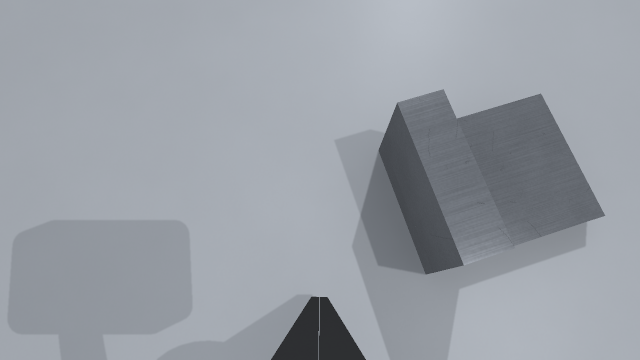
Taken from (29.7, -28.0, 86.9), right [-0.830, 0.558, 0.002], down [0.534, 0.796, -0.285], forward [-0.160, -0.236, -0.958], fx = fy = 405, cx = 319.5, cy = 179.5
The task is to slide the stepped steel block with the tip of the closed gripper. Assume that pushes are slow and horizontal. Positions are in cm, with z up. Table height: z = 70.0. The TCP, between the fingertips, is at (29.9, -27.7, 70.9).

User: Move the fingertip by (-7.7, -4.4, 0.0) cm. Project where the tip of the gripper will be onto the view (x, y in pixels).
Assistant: (410, 114)

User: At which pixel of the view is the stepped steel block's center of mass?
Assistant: (467, 182)

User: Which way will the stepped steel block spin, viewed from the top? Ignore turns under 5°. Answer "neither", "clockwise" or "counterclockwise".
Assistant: clockwise

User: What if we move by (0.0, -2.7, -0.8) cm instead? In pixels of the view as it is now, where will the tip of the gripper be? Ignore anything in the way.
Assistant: (282, 250)

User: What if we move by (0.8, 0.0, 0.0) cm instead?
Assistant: (302, 320)
